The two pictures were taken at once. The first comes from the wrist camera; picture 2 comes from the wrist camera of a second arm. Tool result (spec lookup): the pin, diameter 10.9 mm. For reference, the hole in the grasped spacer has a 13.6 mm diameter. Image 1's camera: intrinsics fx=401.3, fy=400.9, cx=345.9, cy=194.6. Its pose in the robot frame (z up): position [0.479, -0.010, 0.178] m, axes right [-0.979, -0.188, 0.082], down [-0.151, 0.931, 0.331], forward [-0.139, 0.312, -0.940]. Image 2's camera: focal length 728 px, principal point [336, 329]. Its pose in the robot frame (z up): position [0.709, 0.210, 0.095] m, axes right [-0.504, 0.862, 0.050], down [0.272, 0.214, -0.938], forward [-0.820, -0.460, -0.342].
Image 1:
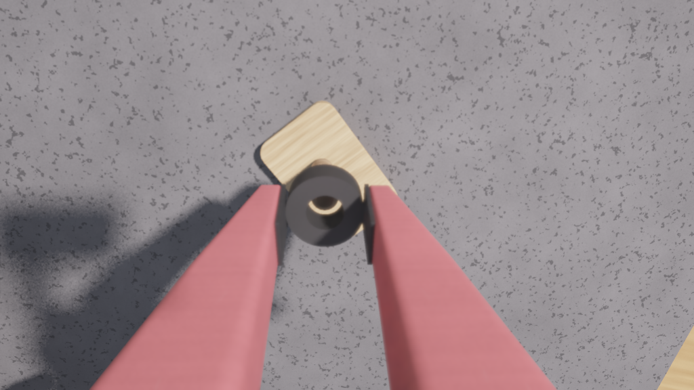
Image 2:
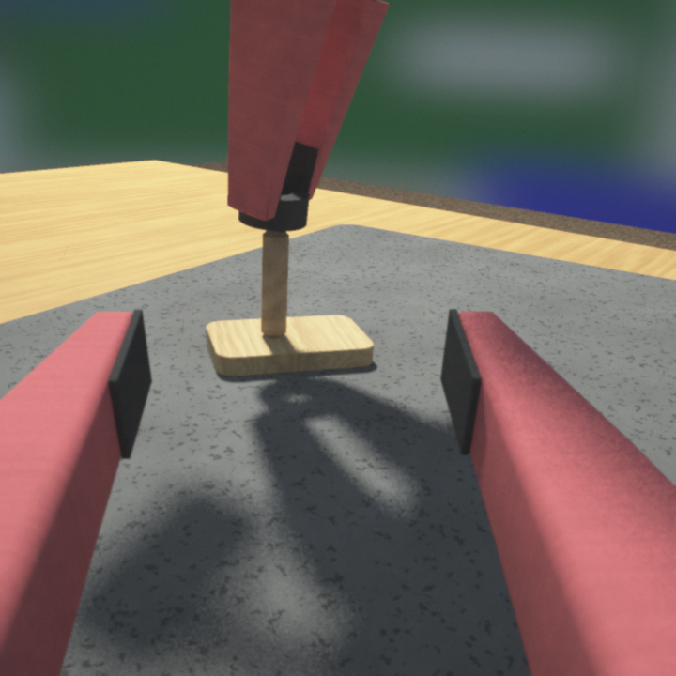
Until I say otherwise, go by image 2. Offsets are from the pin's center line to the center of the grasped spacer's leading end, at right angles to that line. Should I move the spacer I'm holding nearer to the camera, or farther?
I should move it nearer.
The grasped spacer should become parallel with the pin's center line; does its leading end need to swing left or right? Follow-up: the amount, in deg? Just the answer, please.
3° right
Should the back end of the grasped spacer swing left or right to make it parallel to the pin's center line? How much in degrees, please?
3° left
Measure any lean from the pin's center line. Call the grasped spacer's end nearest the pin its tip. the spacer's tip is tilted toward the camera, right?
no
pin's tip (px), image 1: [325, 199]
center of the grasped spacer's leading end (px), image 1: [325, 198]
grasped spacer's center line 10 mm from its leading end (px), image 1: [325, 209]
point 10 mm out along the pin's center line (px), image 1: [325, 208]
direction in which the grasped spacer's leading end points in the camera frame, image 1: [-0.05, -0.40, 0.91]
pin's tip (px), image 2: [276, 229]
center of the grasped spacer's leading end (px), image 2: [272, 221]
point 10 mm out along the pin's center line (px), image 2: [276, 205]
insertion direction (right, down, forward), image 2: [-0.05, 0.94, 0.34]
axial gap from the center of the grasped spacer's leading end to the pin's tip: 3.2 mm
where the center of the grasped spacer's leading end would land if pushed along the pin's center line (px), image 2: [272, 229]
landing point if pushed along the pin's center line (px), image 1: [324, 195]
